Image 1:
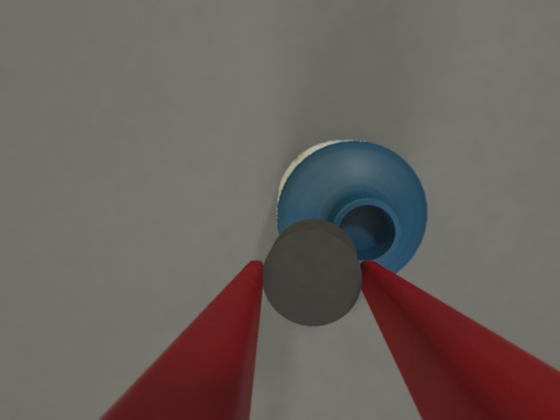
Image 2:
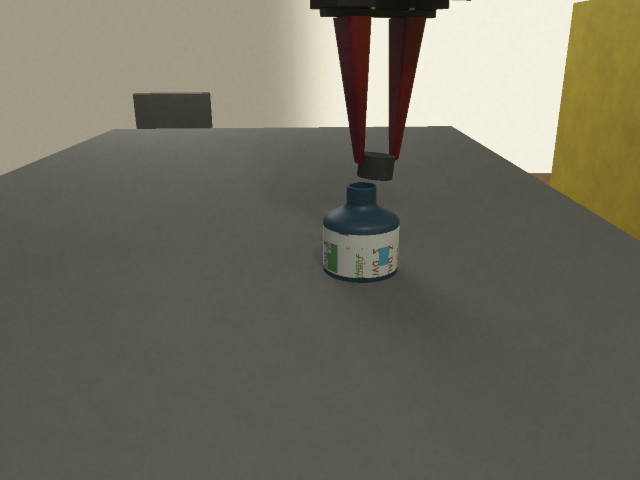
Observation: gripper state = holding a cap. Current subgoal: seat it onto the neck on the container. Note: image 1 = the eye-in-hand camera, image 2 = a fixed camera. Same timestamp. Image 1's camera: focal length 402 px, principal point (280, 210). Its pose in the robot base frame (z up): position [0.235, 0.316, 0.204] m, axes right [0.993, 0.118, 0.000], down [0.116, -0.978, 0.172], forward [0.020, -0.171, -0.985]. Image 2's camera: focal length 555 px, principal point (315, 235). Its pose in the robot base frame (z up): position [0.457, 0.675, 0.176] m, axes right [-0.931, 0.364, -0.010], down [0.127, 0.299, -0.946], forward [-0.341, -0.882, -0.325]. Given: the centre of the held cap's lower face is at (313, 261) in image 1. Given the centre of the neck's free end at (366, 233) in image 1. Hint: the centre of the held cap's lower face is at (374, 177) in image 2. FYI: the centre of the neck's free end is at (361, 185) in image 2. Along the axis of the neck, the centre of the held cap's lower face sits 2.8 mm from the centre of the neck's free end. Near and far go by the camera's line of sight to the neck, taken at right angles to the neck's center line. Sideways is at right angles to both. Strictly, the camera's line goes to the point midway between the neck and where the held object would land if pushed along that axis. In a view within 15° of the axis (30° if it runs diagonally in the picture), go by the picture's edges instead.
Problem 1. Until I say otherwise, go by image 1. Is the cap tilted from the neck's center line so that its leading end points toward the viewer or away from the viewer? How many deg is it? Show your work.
Leading end at (313, 261)
10 mm back along its center line: (312, 270)
If it were straight, that would be at (316, 271)
The difference has a component of 2.2 px toward the viewer
At about 3.08 px/mm, that's 2.2 / 3.08 = 0.7 mm
Its tail end leans asin(0.7 / 10) = 4° that way, so its leading end points away from the viewer
Answer: 4 deg away

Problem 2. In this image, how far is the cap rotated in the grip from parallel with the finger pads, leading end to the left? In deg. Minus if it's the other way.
-7

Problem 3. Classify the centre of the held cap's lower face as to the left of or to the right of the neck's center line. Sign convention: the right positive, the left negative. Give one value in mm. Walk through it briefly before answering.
Leading end at (313, 261), neck at (366, 233)
Gap along the axis ≈ 2.8 mm
Pushed straight on, it lands at (312, 259)
Its miss has a component of 59.8 px to the left
Scale that way ≈ 2.94 px/mm
Offset = 59.8 / 2.94 = 20.3 mm
Answer: -20.3

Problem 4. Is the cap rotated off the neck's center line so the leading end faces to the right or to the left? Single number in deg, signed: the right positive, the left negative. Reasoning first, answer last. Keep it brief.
Leading end at (313, 261)
10 mm back along its center line: (312, 270)
If it were straight, that would be at (316, 271)
The difference has a component of 3.0 px to the left
At about 3.19 px/mm, that's 3.0 / 3.19 = 0.9 mm
Its tail end leans asin(0.9 / 10) = 5° that way, so its leading end points to the right
Answer: 5
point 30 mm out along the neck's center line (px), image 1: (390, 258)
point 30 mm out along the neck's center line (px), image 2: (362, 147)
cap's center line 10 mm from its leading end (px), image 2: (376, 165)
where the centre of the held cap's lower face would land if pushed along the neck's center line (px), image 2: (374, 180)
